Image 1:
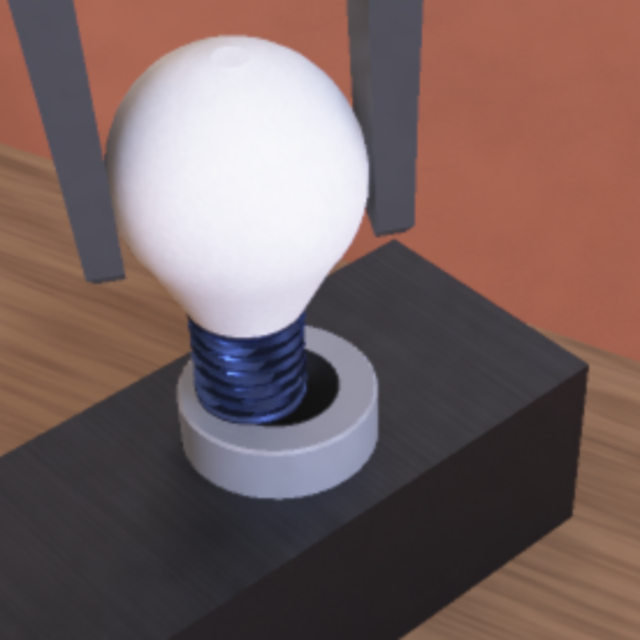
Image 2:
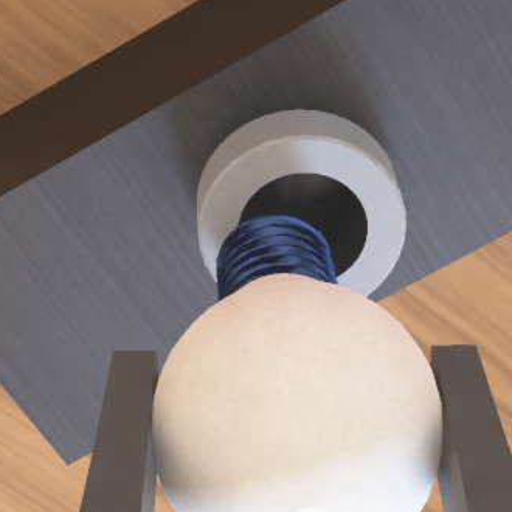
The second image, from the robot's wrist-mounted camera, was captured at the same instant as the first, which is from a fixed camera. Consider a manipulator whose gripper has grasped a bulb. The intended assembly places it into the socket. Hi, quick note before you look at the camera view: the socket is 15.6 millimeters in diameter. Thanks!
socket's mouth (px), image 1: (277, 385)
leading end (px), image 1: (251, 389)
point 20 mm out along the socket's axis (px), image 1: (269, 253)
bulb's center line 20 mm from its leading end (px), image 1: (242, 256)
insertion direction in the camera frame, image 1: [-0.02, 0.69, 0.73]
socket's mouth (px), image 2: (302, 231)
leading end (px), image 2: (273, 262)
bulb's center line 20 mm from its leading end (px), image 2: (287, 360)
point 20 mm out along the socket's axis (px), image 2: (318, 323)
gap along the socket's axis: 2.2 mm
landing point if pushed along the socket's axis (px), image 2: (272, 252)
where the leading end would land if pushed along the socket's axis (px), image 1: (252, 403)

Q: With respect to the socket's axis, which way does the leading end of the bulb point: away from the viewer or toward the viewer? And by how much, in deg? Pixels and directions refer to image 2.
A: 1° toward

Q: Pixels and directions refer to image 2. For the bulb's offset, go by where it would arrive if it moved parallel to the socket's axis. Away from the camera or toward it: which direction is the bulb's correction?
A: Toward the camera.

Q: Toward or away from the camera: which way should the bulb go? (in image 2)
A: Toward the camera

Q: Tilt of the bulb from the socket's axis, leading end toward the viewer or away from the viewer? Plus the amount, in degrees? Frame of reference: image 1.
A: 1° away

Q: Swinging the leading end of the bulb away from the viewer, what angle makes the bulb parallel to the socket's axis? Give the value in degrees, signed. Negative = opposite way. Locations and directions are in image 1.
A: -1
